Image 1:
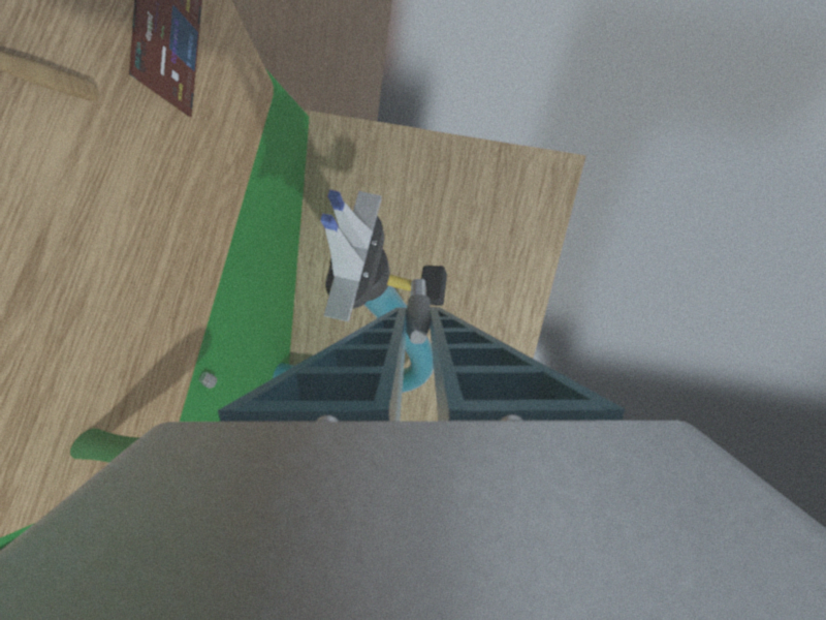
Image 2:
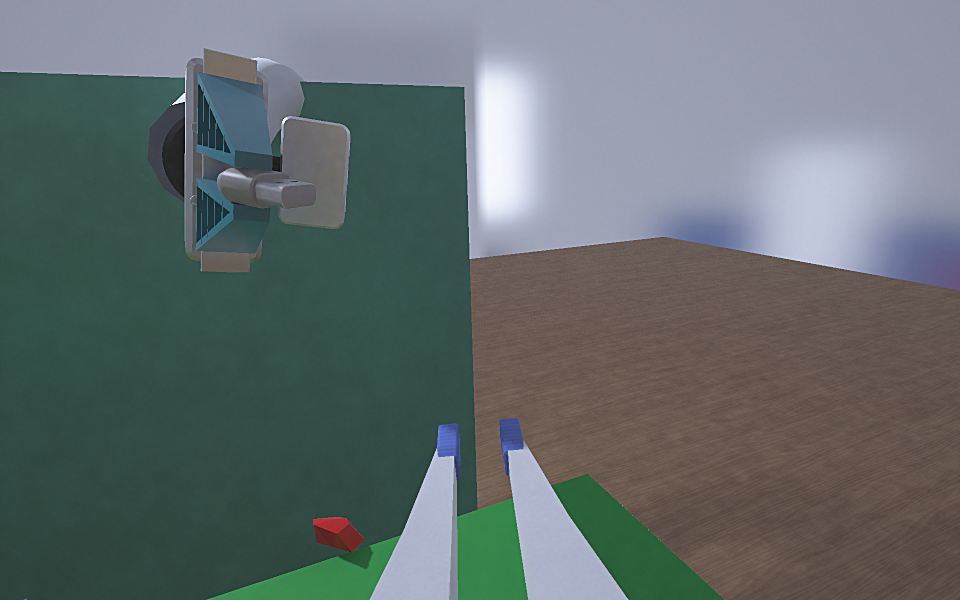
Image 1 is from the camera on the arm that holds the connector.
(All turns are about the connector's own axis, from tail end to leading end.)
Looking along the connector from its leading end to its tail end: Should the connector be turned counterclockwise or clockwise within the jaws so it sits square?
clockwise
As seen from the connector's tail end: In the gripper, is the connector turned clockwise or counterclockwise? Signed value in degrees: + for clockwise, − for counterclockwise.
+6
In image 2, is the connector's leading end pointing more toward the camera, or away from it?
toward
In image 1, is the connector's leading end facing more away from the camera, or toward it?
away
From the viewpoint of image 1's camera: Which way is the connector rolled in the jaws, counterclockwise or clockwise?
clockwise
